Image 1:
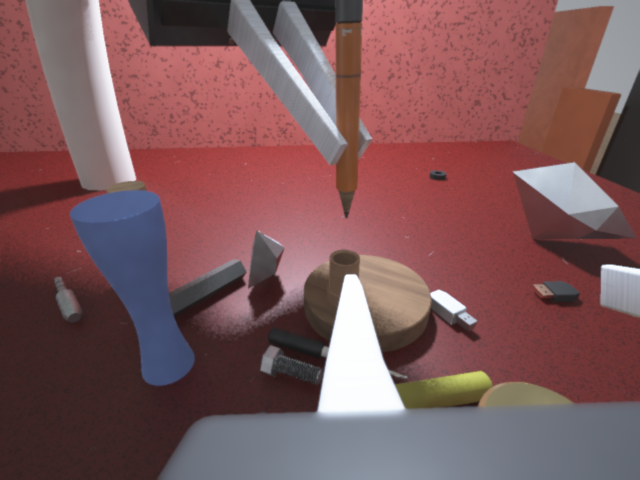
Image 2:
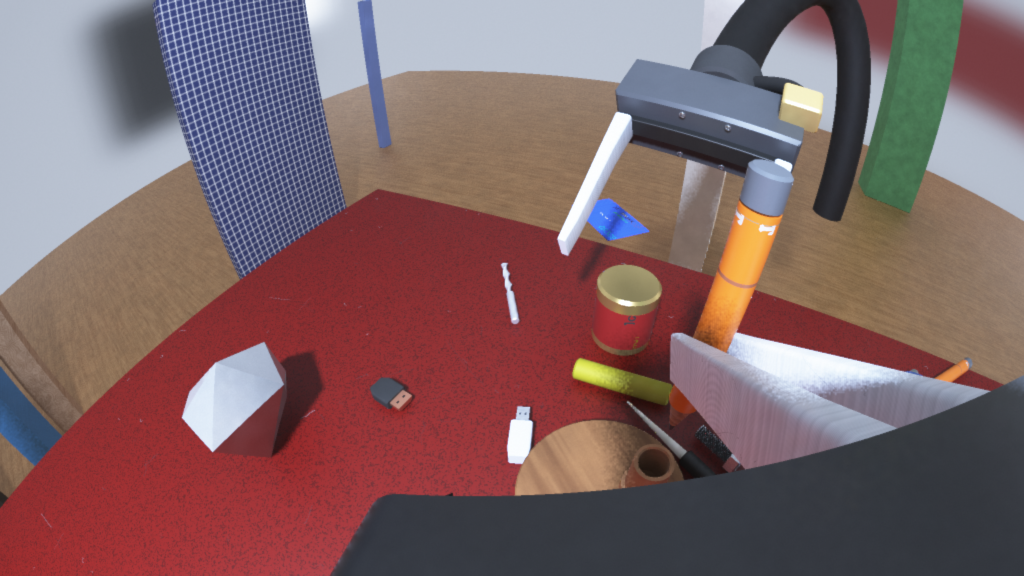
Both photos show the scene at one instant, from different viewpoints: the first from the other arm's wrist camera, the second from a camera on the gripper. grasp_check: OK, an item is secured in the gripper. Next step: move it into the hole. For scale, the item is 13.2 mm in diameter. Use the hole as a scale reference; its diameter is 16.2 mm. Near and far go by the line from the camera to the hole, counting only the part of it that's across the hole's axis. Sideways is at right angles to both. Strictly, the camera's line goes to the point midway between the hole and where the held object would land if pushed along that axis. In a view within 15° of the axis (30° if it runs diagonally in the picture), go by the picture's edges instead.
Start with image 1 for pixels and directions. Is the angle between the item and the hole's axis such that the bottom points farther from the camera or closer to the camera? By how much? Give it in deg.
farther, 1°
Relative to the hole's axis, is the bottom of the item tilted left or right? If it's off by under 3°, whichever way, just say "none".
none
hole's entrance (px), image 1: [344, 257]
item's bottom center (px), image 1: [346, 218]
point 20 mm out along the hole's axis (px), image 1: [345, 232]
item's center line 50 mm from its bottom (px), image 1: [347, 140]
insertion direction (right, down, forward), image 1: [0.00, 0.87, 0.50]
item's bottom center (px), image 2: [670, 428]
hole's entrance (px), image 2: [654, 462]
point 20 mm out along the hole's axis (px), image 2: [664, 441]
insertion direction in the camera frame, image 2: [0.03, 0.77, 0.64]
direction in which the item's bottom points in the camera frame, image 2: [0.00, 0.77, 0.64]
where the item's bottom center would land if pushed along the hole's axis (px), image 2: [654, 461]
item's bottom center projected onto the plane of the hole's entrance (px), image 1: [344, 257]
